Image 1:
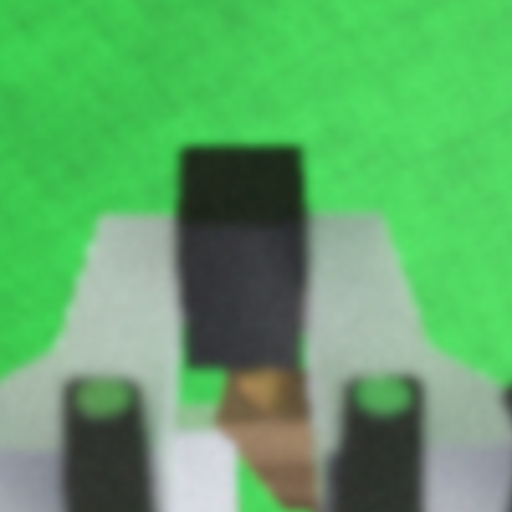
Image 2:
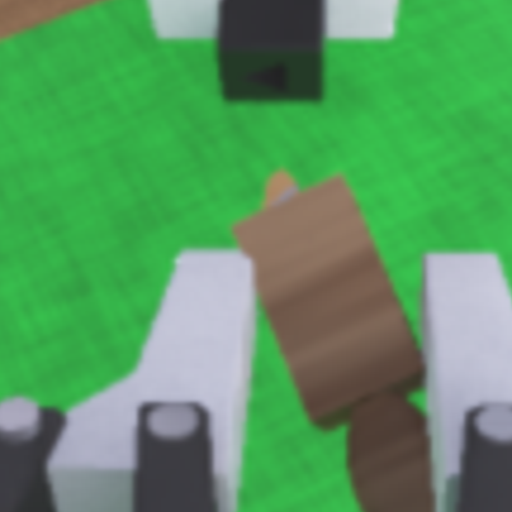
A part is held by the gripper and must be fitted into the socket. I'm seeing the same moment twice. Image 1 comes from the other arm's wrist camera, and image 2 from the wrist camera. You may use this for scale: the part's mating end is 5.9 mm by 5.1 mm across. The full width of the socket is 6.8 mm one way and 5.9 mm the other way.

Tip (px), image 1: (254, 373)
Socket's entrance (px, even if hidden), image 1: (242, 331)
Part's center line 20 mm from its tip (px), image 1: (307, 451)
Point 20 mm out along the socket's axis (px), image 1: (243, 428)
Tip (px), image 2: (279, 174)
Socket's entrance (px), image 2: (270, 77)
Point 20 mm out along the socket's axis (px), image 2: (264, 219)
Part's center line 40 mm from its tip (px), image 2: (404, 475)
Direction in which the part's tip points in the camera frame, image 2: [-0.37, -0.84, 0.40]
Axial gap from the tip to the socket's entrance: 12.2 mm
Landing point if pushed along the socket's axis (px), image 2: (282, 91)
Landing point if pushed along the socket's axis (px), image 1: (254, 311)
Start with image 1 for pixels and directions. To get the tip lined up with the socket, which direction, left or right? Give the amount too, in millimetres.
Left, 1.4 mm
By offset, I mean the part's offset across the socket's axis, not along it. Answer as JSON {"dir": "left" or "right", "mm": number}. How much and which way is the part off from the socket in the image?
{"dir": "right", "mm": 1.4}
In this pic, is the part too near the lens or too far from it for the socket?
Too far
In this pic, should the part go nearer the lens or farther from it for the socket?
Nearer
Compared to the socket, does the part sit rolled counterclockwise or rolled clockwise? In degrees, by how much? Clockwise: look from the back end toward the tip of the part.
Unclear from this view: somewhere between 5.0 degrees clockwise and 26.0 degrees counterclockwise. I'd look again from closer, or from another side.
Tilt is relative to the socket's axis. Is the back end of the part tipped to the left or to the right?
right
